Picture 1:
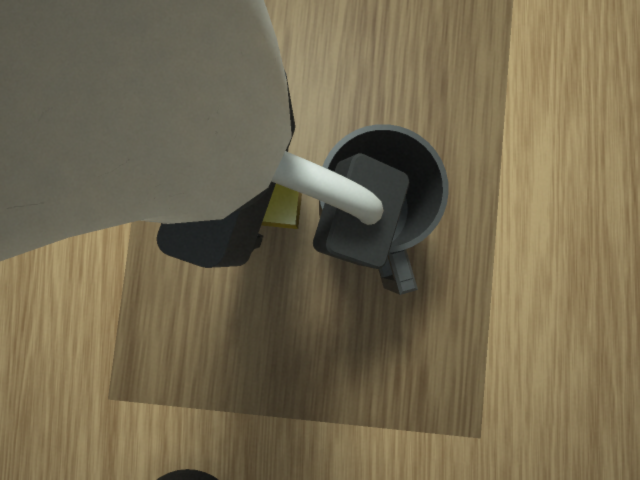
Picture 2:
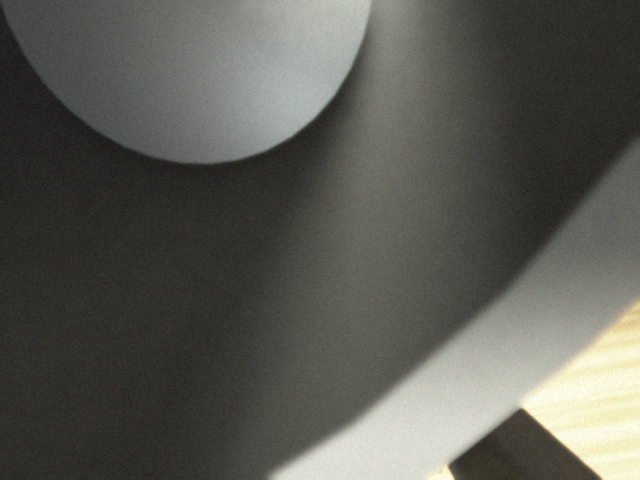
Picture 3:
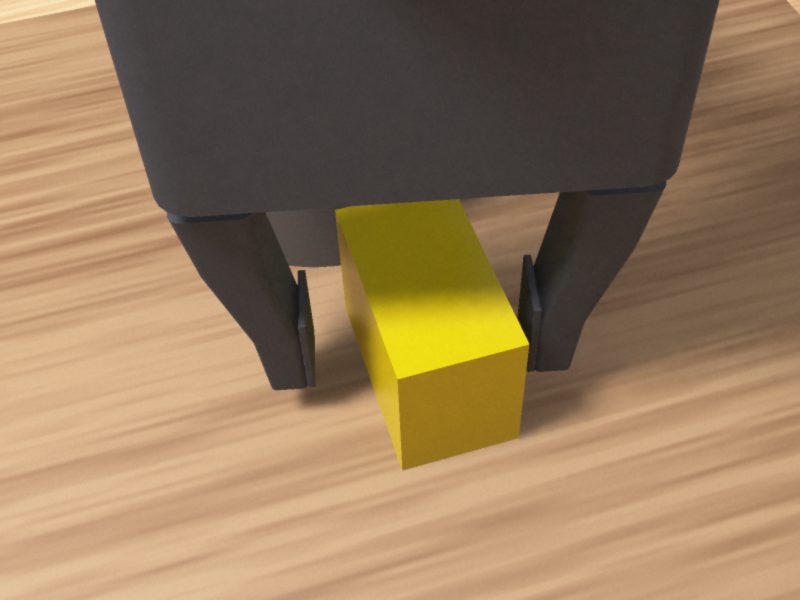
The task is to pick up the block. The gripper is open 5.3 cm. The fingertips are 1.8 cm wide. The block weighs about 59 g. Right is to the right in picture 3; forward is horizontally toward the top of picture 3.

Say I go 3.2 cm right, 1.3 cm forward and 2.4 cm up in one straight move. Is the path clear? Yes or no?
No
